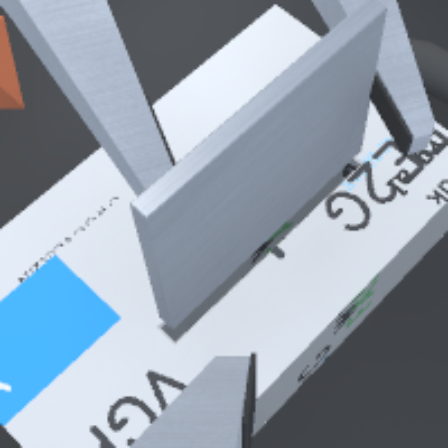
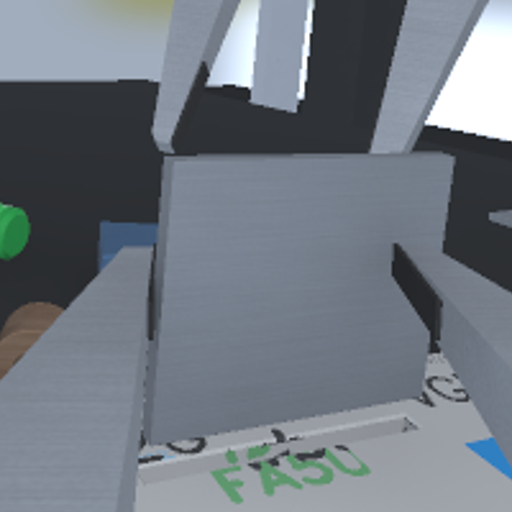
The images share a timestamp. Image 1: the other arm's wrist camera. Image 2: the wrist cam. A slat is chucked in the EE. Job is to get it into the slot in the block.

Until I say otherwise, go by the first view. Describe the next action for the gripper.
It's lined up and straight, so push it straight in.

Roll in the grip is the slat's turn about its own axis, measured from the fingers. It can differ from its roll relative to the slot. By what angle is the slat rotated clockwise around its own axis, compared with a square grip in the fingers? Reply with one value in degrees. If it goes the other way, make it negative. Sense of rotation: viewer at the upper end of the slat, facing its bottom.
-25
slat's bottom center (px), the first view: (265, 230)
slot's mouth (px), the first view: (265, 241)
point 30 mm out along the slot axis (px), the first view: (266, 172)
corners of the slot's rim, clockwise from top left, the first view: (160, 327), (345, 152), (360, 163), (175, 341)
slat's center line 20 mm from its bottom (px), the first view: (266, 184)
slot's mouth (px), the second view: (288, 445)
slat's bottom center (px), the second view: (291, 414)
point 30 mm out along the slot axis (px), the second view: (305, 291)
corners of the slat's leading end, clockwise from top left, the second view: (141, 434), (408, 388), (421, 397), (149, 447)
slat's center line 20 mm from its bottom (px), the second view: (303, 312)
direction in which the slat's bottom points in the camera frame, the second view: [-0.08, 0.99, 0.14]
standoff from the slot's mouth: 5.9 mm
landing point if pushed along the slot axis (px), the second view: (288, 444)
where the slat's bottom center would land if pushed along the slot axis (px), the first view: (265, 242)

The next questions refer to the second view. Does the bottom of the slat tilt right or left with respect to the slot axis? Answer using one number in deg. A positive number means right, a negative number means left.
0

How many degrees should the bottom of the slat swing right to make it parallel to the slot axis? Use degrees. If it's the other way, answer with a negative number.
0
